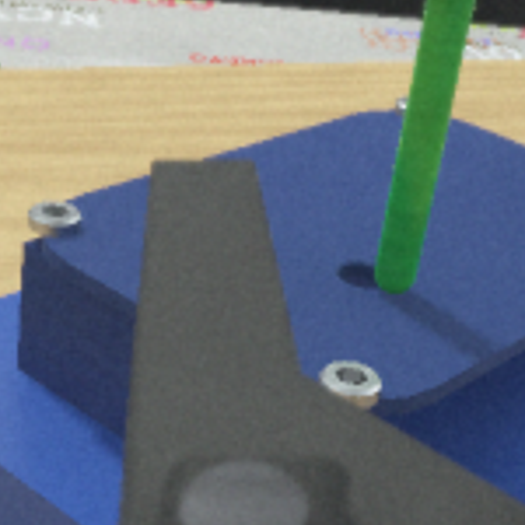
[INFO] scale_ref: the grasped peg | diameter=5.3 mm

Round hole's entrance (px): [364, 274]
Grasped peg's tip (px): [391, 290]
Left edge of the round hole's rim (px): [338, 269]
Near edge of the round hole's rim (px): [362, 286]
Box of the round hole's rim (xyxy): [337, 262, 391, 287]
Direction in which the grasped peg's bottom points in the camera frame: [-0.11, 0.82, 0.56]
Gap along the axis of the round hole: 0 mm
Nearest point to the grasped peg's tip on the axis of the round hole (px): [364, 273]
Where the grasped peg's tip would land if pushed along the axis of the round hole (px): [391, 291]

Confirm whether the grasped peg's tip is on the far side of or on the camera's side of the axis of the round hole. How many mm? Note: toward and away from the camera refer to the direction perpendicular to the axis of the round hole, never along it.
3 mm to the camera's side

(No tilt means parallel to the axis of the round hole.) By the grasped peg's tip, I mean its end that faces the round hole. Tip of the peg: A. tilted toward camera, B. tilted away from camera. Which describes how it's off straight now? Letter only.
B

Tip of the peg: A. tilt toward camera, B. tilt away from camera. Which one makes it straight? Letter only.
A

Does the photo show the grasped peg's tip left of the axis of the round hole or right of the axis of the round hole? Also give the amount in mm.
4 mm right

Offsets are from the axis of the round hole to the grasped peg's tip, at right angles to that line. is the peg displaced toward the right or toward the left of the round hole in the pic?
toward the right
